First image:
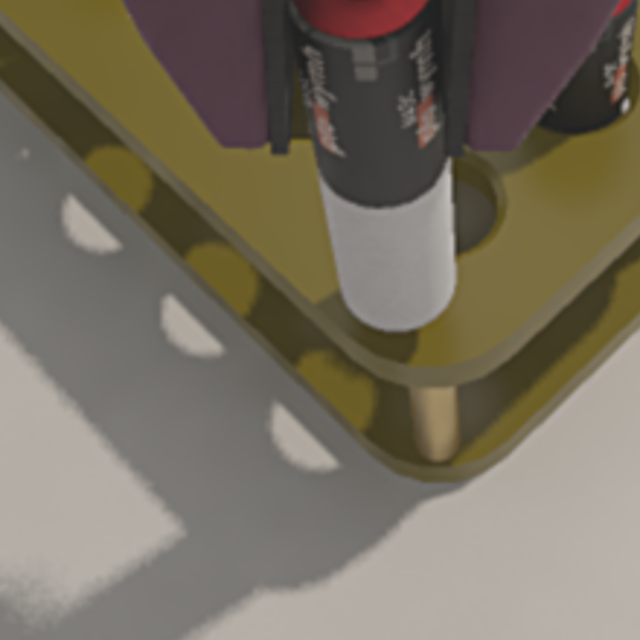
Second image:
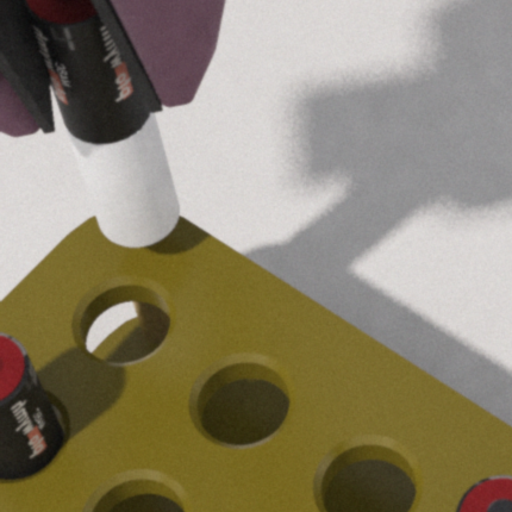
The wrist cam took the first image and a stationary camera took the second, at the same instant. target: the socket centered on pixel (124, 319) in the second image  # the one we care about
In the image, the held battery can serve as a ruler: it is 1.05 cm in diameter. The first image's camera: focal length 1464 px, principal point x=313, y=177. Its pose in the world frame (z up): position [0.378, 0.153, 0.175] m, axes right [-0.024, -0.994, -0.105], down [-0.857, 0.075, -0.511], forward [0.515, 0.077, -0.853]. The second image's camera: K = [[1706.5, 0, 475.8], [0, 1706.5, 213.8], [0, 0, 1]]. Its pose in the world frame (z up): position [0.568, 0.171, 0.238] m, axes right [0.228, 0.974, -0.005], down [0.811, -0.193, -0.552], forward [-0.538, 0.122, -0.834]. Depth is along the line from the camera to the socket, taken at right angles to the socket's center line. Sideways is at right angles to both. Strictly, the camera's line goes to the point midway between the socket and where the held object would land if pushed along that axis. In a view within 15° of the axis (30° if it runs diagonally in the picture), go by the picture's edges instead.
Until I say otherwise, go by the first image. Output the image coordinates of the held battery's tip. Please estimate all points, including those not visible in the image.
x=397, y=280
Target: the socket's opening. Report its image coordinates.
x=439, y=202
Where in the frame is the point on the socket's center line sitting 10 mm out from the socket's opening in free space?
x=436, y=148
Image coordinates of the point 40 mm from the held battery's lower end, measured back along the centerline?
x=365, y=16
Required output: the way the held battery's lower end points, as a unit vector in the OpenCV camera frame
[0.10, 0.51, 0.85]
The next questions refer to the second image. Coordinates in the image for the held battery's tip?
x=139, y=214
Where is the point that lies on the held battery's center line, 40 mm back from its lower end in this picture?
x=77, y=12
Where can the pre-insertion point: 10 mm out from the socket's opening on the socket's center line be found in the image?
x=109, y=279
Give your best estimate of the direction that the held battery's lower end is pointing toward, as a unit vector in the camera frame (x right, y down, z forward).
[0.01, 0.55, 0.83]
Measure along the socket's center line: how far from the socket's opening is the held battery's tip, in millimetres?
6.1 mm
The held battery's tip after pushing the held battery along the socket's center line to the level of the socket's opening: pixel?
x=147, y=240
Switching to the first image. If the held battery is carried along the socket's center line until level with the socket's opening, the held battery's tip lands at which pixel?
x=401, y=309
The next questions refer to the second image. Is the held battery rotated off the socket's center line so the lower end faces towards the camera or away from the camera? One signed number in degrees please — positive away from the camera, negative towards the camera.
0
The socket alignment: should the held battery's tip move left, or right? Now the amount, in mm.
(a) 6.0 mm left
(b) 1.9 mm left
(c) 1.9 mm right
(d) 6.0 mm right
a
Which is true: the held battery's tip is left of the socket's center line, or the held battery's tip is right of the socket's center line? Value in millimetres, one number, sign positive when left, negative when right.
-6.0
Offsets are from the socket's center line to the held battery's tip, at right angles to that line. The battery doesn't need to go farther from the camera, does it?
No, it doesn't.
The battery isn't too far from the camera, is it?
Yes, it is.
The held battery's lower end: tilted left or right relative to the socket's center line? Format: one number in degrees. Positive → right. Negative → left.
0
